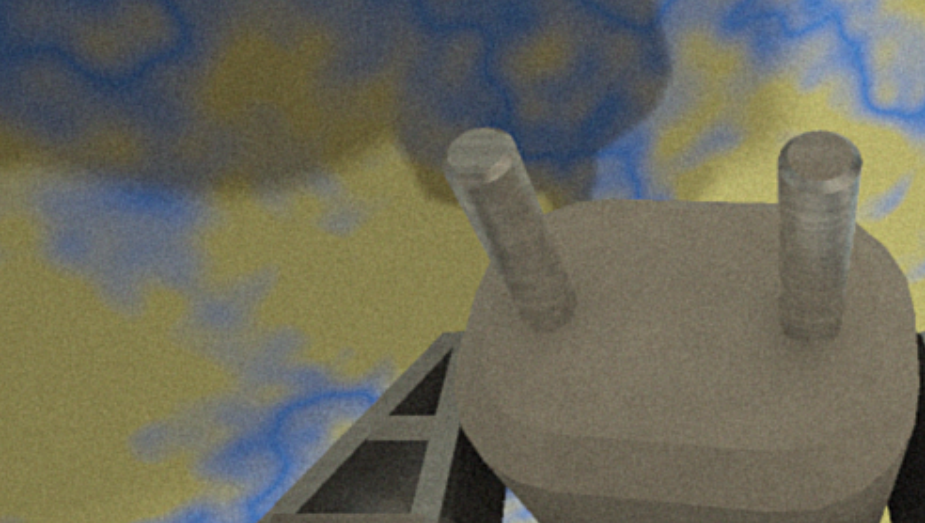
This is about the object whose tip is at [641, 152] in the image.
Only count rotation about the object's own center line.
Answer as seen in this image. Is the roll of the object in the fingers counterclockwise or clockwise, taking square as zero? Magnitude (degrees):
Clockwise, 7.6 deg
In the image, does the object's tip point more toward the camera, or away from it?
Toward
